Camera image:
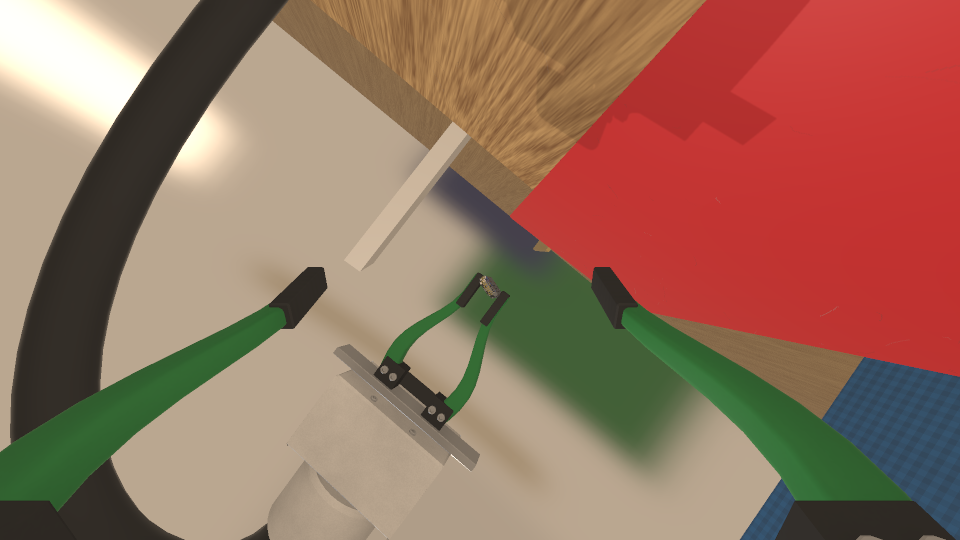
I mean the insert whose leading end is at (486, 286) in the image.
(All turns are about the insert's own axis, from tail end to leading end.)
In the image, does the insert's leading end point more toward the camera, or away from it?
Toward
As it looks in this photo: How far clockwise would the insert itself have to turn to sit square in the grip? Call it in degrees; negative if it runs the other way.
-20
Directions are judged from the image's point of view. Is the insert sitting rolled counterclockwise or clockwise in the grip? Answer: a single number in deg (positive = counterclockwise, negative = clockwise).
-20
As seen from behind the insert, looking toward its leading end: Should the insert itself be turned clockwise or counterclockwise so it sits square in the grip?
Clockwise
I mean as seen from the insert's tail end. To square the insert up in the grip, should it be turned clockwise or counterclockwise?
Clockwise
